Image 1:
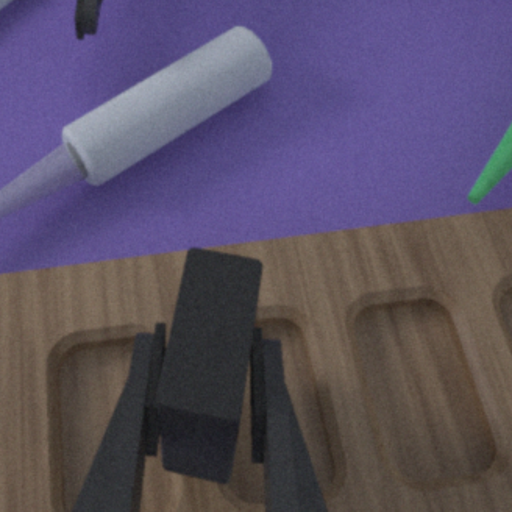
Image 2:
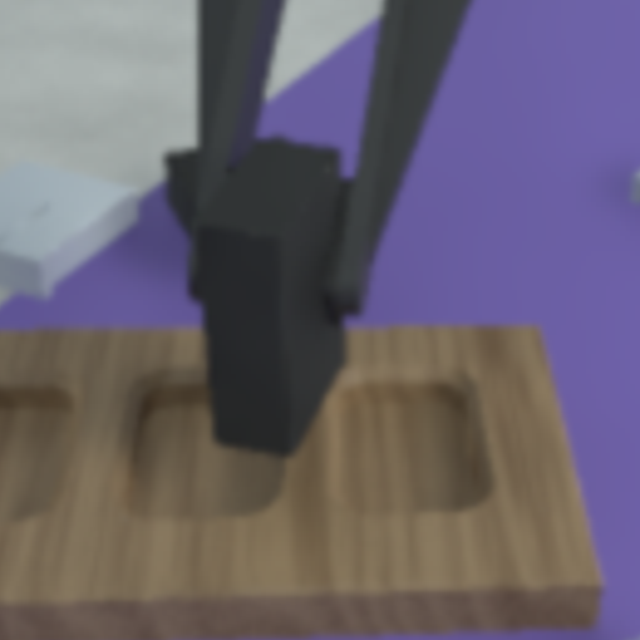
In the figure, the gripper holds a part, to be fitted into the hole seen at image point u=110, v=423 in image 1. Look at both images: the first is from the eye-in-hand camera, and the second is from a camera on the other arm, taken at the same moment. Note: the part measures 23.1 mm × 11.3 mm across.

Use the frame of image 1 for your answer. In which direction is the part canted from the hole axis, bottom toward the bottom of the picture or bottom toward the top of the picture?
down

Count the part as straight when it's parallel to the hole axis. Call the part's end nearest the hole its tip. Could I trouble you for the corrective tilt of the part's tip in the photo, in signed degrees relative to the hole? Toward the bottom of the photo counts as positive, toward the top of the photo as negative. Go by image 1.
-1.8°

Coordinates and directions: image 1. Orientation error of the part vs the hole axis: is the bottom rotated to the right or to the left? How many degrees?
left, 1.3°

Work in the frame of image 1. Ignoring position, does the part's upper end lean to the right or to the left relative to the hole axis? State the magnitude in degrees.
right, 1.3°

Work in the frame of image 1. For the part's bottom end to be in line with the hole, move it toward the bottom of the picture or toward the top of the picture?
down

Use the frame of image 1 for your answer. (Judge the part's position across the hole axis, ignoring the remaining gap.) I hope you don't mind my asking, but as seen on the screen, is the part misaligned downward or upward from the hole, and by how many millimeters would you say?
Upward, 1.2 mm

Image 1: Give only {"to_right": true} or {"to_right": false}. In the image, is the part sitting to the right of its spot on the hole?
{"to_right": true}

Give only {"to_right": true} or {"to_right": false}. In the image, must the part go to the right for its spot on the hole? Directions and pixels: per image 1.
{"to_right": false}

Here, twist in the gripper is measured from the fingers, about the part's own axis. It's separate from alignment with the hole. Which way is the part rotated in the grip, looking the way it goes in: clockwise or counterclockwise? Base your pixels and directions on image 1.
clockwise

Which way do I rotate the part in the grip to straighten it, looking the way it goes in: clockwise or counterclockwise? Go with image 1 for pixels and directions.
counterclockwise

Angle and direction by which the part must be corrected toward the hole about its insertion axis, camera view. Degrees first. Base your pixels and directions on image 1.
18.9° counterclockwise

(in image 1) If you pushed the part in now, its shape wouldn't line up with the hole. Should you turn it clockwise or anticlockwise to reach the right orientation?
Turn it anticlockwise.
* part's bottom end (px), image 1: (207, 404)
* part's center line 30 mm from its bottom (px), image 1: (211, 336)
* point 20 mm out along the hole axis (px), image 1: (98, 387)
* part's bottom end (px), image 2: (282, 399)
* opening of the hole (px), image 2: (407, 434)
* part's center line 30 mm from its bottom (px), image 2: (271, 204)
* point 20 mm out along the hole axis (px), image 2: (411, 310)
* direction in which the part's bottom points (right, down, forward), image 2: [-0.04, 0.83, 0.56]
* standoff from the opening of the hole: 5.5 mm
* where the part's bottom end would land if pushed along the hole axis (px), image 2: (283, 433)
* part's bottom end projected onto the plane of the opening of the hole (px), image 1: (207, 414)
